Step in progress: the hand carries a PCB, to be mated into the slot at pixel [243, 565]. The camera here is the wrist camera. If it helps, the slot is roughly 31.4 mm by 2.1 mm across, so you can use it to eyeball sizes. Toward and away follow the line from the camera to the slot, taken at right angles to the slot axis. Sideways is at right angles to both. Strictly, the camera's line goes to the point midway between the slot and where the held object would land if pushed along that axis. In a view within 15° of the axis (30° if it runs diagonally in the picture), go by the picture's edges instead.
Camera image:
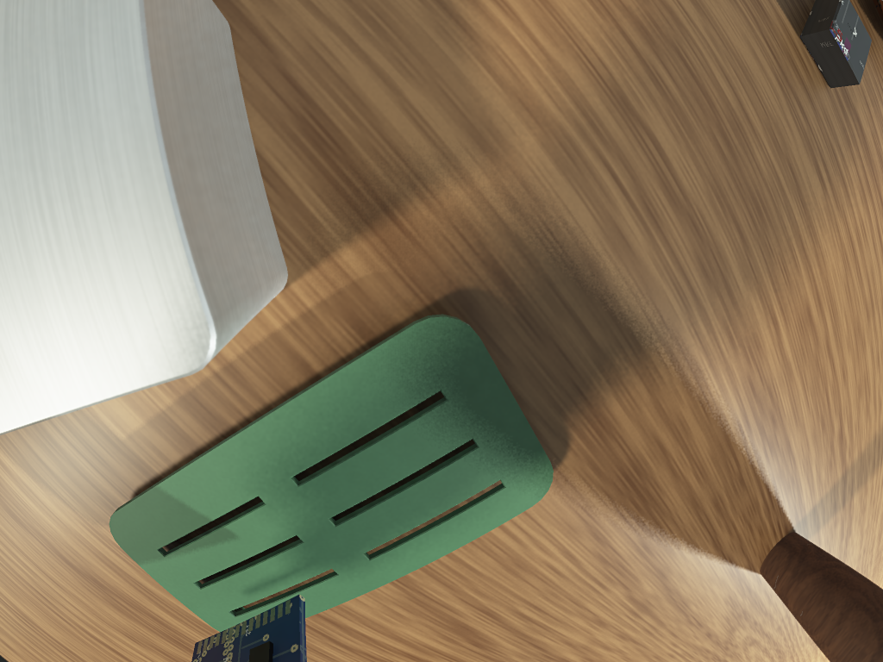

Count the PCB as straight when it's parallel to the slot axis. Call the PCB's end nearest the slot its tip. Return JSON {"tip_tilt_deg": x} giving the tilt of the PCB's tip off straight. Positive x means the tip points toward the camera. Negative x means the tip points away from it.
{"tip_tilt_deg": -5}
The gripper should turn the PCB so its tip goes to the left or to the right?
So the tip goes to the right.
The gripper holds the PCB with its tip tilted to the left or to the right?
The tip is tilted to the left.
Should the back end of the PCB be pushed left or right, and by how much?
Left, 3°
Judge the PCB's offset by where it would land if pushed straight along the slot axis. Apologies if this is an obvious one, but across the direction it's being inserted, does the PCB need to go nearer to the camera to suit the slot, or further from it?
nearer
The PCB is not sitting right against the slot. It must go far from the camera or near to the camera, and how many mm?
Near to the camera, by 7.1 mm.
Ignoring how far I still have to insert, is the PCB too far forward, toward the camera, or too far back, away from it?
It's too far back.
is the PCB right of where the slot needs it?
yes
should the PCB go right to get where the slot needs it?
no
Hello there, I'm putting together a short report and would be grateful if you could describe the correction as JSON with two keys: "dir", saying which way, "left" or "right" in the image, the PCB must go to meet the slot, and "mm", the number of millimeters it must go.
{"dir": "left", "mm": 3.1}
